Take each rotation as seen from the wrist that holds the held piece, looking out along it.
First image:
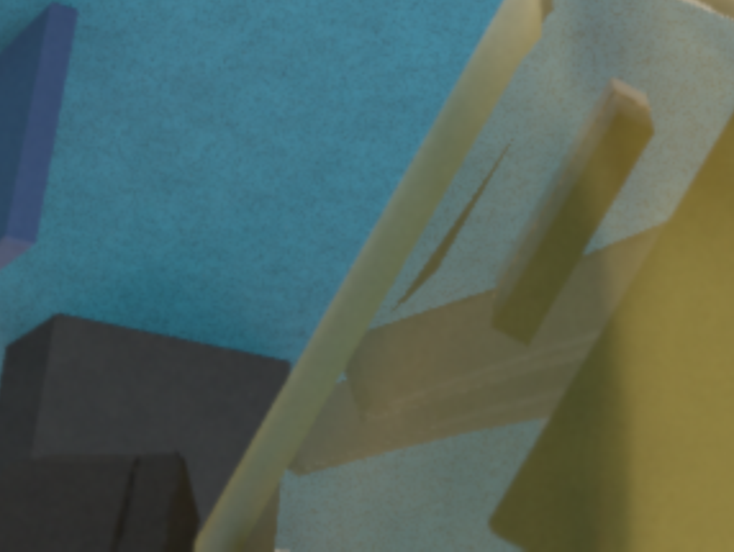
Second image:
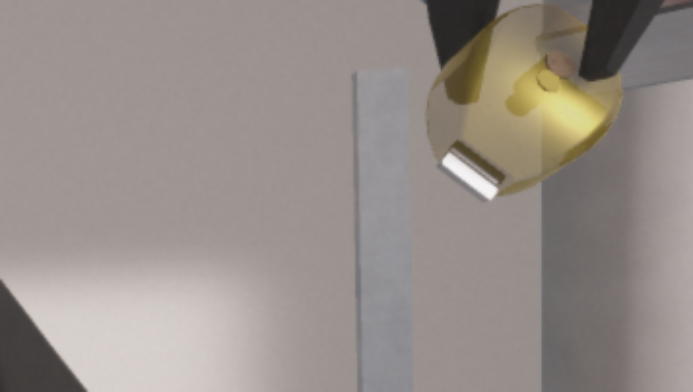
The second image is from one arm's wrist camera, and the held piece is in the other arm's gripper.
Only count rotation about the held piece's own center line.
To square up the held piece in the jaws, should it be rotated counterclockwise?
yes
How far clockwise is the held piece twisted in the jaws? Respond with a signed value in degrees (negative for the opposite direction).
29
